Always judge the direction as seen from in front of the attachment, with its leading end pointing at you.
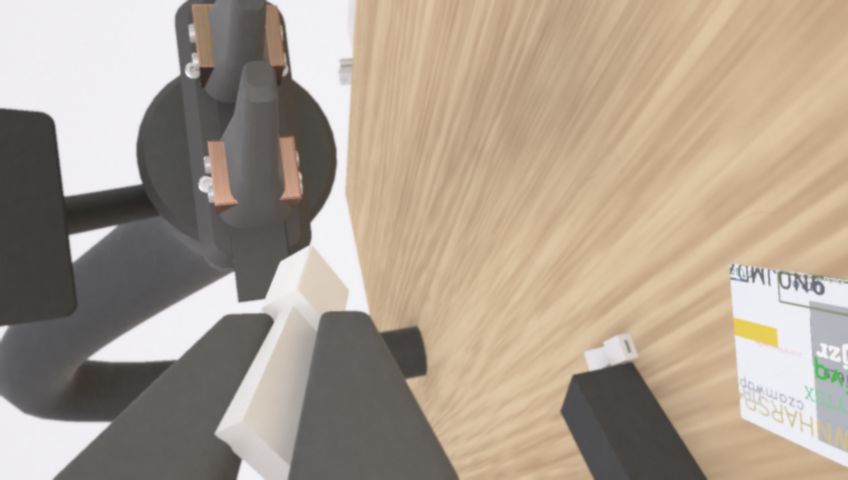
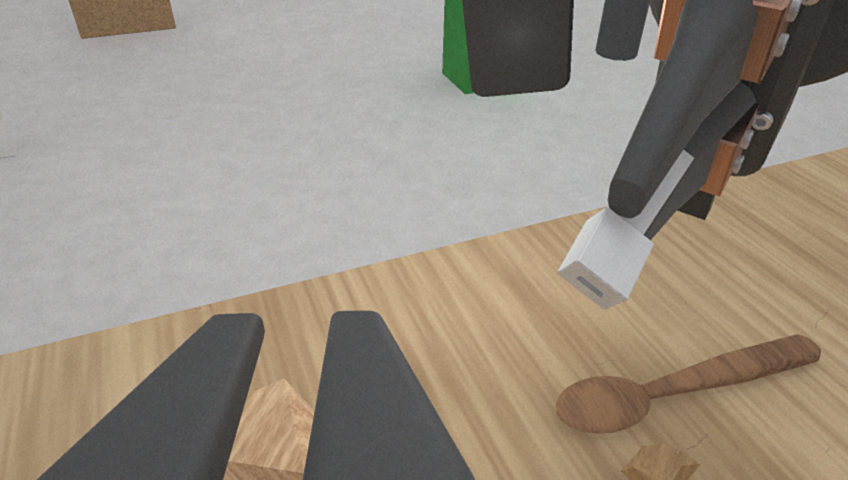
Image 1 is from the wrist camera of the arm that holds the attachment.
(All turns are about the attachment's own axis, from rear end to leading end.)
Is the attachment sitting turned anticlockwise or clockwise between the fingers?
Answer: clockwise
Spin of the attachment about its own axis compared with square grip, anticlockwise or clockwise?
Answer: clockwise
